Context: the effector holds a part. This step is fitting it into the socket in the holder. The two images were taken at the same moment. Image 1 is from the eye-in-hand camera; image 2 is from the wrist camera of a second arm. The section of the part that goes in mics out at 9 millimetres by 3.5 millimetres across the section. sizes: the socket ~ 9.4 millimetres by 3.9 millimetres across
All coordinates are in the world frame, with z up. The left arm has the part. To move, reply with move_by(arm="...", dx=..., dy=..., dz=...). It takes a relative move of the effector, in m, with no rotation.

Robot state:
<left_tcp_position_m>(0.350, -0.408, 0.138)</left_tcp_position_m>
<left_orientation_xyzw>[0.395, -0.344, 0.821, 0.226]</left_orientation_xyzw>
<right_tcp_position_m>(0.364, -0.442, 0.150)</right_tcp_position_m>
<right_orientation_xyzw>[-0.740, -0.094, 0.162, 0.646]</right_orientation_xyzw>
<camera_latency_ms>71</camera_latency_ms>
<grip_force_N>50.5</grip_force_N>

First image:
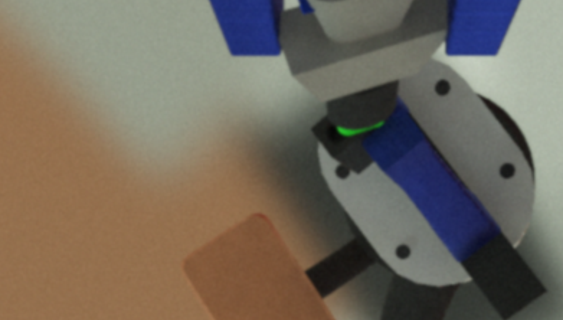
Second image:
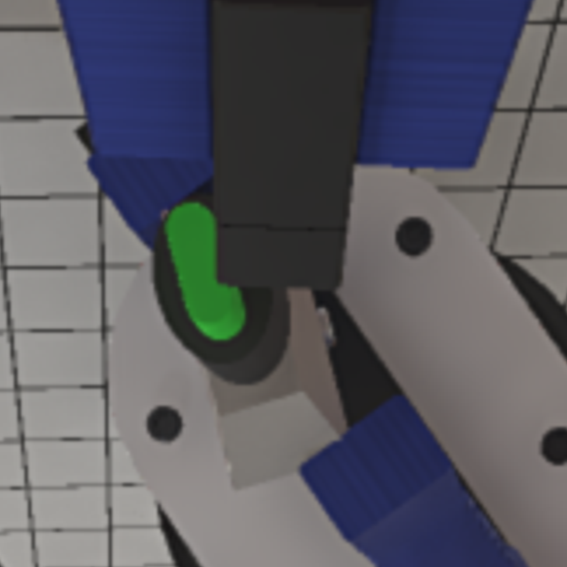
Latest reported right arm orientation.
[-0.740, -0.094, 0.162, 0.646]

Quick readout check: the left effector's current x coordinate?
0.350 m

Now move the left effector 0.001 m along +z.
move_by(arm="left", dx=0.000, dy=0.000, dz=0.001)
